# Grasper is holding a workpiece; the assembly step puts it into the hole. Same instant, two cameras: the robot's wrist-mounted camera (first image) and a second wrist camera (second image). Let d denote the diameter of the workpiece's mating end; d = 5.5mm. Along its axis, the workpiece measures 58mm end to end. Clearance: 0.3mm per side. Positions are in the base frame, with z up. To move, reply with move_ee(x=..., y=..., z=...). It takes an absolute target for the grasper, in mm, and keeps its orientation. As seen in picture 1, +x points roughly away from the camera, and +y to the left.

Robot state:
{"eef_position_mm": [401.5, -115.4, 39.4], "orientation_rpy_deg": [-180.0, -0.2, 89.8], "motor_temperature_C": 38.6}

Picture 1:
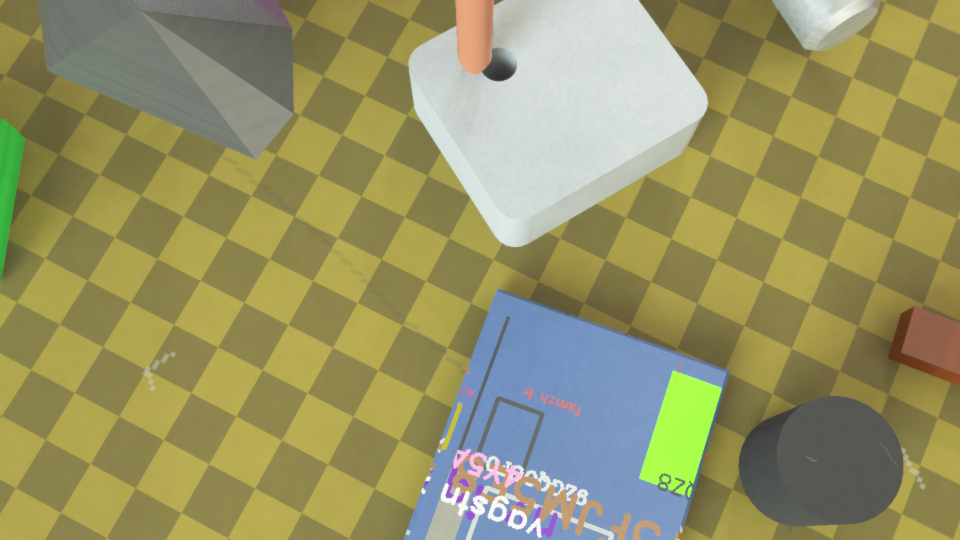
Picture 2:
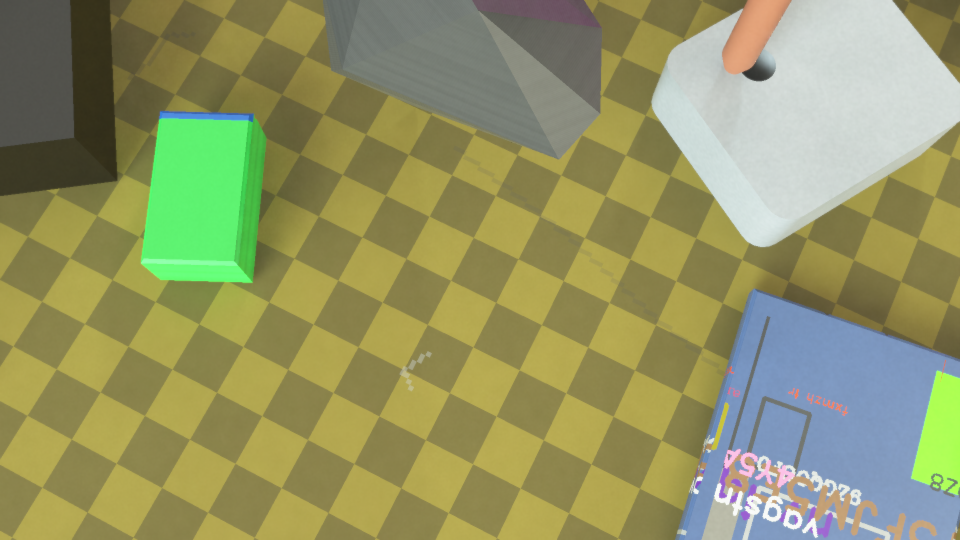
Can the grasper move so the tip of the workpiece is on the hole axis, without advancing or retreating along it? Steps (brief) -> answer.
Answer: Now at [401.5, -115.4, 39.4]
Move by [0.2, -3.9, 0.0]
x: 401.5 + 0.2 = 401.7
y: -115.4 - 3.9 = -119.3
z: 39.4 + 0.0 = 39.4
Final answer: move_ee(x=401.7, y=-119.3, z=39.4)

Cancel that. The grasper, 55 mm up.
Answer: move_ee(x=401.5, y=-115.4, z=94.4)

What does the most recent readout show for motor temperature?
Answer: 38.6 C
